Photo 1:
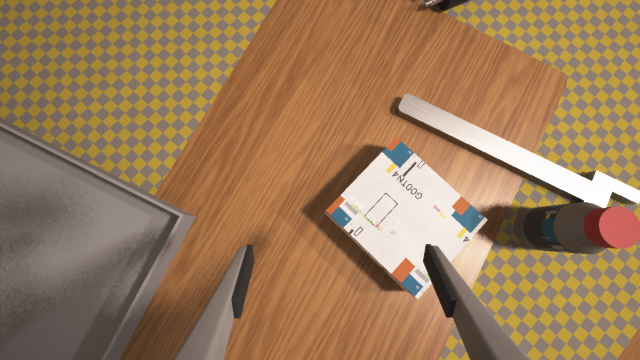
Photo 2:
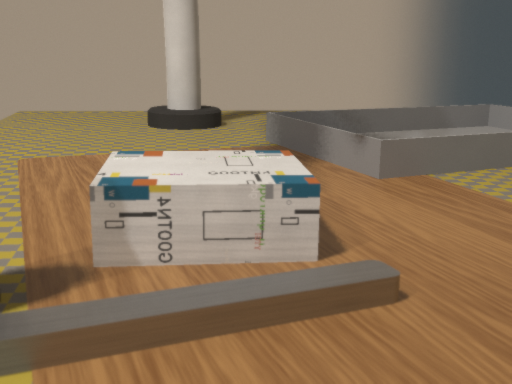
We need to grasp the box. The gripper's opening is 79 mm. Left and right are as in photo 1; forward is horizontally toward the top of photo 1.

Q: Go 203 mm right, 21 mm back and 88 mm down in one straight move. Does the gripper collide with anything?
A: No.
